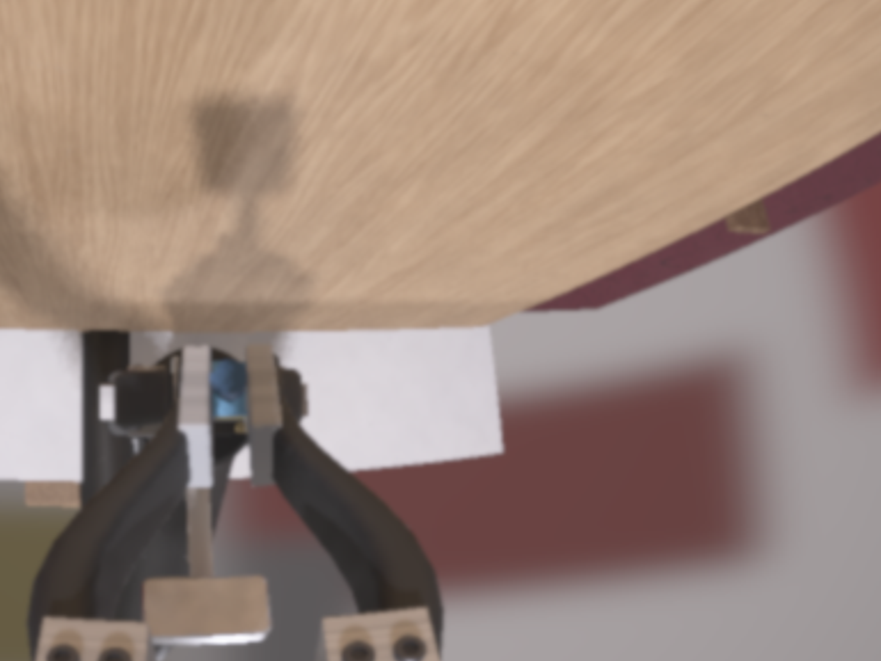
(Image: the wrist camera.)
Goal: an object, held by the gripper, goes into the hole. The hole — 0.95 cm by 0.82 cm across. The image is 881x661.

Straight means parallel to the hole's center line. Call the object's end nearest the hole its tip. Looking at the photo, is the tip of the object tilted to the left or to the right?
To the right.

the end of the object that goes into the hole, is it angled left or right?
right
